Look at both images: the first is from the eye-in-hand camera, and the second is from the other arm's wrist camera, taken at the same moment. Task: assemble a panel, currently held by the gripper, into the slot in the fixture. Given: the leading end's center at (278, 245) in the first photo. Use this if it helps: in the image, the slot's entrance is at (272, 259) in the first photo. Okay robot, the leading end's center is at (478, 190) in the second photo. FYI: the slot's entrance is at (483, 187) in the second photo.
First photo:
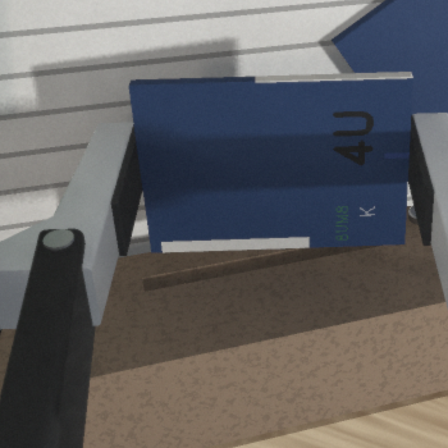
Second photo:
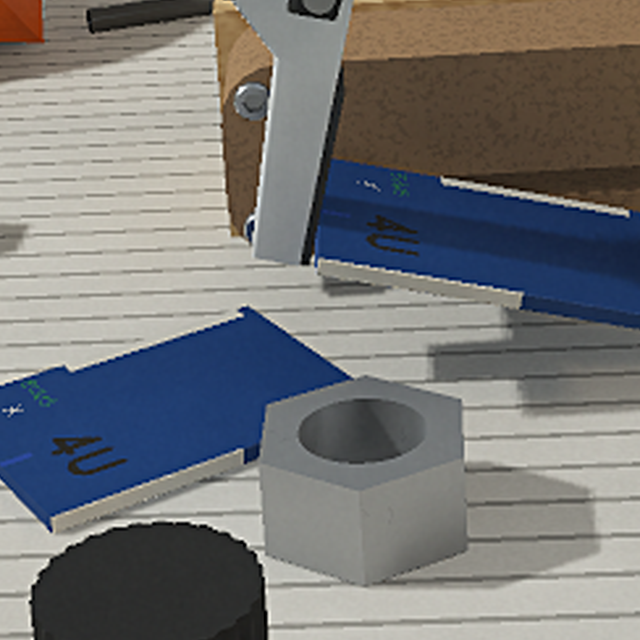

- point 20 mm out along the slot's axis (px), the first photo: (268, 180)
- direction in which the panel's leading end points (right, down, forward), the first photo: [0.02, 0.87, 0.50]
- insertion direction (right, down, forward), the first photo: [0.02, 0.87, 0.50]
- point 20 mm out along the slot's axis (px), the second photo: (494, 238)
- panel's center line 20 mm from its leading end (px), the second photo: (489, 243)
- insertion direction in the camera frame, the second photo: [0.00, -0.31, 0.95]
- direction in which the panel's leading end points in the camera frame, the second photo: [0.00, -0.31, 0.95]
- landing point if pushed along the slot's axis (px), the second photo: (476, 180)
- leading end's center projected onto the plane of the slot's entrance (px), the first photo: (279, 262)

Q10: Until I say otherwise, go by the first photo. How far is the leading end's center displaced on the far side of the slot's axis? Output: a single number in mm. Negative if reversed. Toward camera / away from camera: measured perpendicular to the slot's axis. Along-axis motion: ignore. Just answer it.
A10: -1.0

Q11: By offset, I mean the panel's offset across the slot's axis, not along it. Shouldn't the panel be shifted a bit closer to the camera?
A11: No

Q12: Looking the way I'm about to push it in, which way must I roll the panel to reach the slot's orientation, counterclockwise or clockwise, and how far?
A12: Counterclockwise, 14°.

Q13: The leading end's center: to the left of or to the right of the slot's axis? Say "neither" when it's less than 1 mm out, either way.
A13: right
